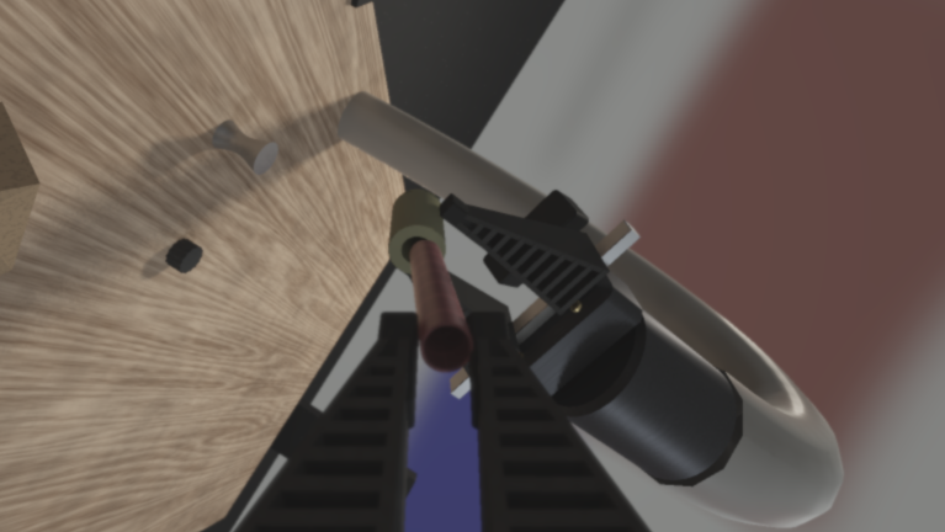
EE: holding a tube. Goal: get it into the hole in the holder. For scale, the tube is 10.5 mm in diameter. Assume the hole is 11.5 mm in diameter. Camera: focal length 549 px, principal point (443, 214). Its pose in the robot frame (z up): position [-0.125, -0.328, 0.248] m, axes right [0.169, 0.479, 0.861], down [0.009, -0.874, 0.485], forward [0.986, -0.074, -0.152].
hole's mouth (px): (417, 250)
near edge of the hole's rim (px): (416, 236)
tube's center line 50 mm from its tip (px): (437, 306)
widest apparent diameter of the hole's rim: 32 px
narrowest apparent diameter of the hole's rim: 28 px
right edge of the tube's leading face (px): (441, 255)
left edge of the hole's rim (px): (401, 250)
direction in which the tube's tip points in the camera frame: [-0.09, -0.17, 0.98]
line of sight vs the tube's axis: 14°
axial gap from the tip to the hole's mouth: 16.3 mm
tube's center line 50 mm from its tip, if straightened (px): (427, 354)
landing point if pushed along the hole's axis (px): (425, 232)

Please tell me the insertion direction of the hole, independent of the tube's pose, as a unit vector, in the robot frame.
[0.88, 0.28, -0.38]

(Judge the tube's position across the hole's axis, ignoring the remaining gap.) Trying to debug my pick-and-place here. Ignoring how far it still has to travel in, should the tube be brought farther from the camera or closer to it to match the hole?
Farther

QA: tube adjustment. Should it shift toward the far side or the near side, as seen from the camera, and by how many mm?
Far side, 7.1 mm

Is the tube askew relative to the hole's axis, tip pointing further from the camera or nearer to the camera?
further

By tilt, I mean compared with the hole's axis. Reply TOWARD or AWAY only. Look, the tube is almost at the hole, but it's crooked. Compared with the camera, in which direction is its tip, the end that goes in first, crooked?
AWAY

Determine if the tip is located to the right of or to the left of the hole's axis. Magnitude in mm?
right, 2.9 mm

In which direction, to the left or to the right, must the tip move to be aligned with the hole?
left

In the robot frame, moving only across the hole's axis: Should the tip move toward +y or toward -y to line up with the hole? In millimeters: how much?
-y, 7.3 mm

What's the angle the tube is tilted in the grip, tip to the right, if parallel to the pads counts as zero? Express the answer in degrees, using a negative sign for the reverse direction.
-5
